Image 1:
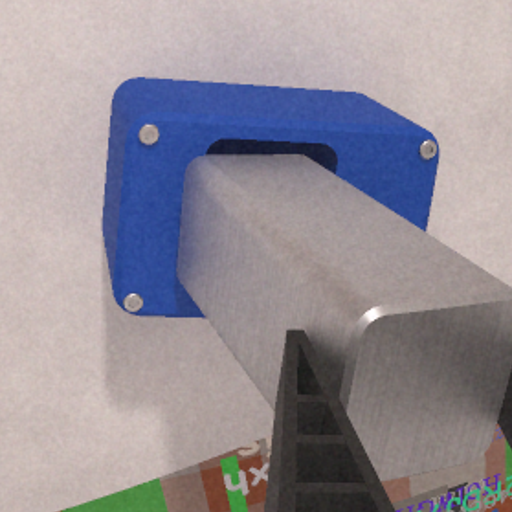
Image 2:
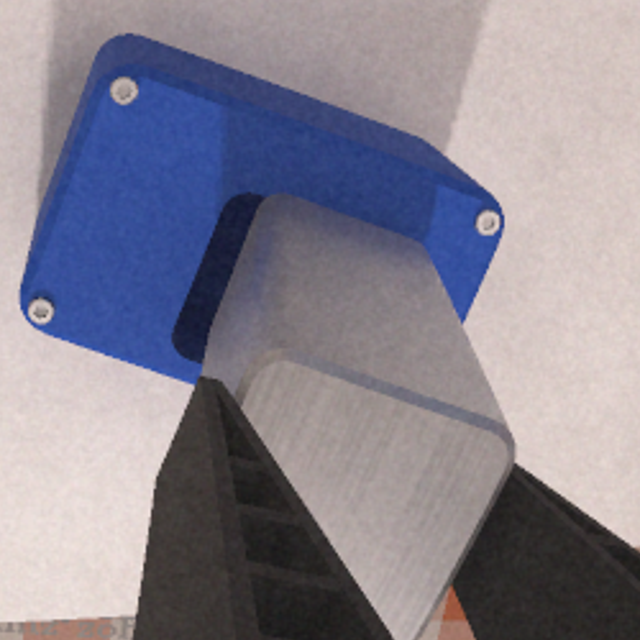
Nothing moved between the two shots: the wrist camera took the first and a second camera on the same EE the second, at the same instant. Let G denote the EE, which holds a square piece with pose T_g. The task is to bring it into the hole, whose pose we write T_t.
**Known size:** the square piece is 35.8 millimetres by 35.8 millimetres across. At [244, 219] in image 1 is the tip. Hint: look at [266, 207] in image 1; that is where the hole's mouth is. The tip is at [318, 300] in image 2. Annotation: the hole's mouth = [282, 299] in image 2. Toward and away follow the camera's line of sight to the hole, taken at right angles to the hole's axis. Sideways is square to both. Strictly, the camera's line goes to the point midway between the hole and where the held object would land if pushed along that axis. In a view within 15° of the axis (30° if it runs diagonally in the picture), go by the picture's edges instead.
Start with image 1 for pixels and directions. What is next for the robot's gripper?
Tilt the square piece's rear end 8° to the left, pivoting on its tip. Move the square piece 6 mm to the right and 2 mm toward the top of the picture. Then push it straight in.
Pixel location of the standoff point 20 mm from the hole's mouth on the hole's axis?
[286, 233]
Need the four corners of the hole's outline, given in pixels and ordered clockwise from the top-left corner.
[207, 137], [340, 144], [320, 271], [192, 268]
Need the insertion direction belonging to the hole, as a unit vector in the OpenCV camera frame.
[-0.08, -0.19, 0.98]
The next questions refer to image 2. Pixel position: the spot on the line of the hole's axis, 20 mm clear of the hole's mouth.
[296, 336]
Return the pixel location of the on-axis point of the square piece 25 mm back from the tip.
[322, 341]
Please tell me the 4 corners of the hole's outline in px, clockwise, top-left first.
[231, 184], [400, 244], [327, 405], [163, 351]
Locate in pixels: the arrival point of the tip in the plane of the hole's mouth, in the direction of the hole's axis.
[316, 296]
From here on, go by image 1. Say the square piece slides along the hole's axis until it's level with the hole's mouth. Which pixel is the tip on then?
[242, 216]
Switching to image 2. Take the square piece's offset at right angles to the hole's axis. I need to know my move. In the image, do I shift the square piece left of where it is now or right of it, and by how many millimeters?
Left of it, 6 mm
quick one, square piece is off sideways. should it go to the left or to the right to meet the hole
to the left
